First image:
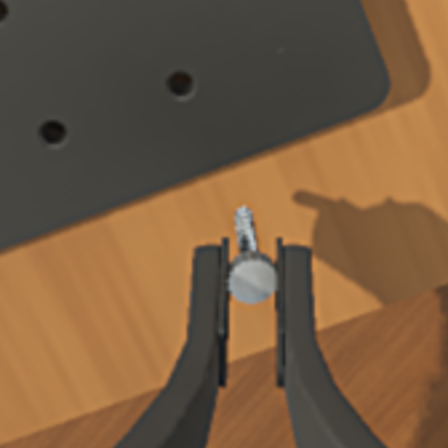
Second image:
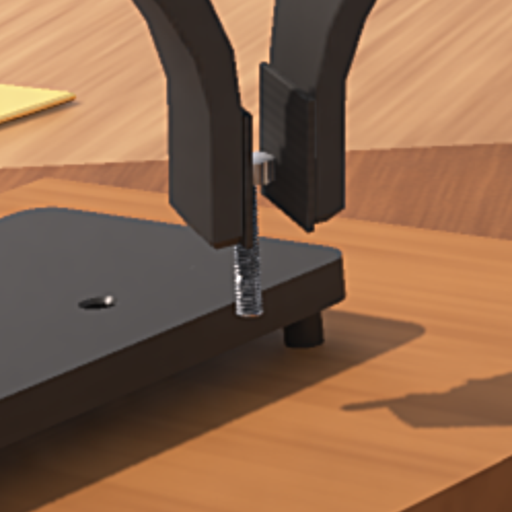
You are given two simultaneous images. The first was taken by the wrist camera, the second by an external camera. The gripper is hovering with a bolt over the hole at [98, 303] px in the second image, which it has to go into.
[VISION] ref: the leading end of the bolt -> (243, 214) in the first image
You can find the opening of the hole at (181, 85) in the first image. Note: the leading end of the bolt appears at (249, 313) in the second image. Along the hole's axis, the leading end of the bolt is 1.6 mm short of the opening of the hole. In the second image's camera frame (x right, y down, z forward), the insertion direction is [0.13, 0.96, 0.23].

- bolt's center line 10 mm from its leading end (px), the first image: (248, 249)
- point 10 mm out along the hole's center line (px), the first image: (177, 112)
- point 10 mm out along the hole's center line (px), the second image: (89, 224)
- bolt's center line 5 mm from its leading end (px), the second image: (247, 271)
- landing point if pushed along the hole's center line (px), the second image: (250, 326)
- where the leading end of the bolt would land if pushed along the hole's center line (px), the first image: (243, 209)
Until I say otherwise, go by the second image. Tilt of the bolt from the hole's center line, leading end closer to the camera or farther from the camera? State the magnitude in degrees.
1 degree closer
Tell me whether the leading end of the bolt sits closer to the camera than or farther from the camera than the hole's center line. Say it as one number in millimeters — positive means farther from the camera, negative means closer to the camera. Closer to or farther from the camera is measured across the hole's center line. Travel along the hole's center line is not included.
-16
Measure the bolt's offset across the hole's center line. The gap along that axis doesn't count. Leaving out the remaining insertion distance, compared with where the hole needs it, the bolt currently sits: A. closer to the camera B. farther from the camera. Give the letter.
A
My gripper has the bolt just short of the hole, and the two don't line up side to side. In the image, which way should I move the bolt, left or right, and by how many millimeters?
Left, 18 mm
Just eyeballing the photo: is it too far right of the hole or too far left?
It's too far right.
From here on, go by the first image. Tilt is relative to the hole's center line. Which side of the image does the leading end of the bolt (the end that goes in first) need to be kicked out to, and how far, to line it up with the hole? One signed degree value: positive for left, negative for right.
-4°
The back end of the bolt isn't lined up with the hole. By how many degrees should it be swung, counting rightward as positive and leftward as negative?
-4°
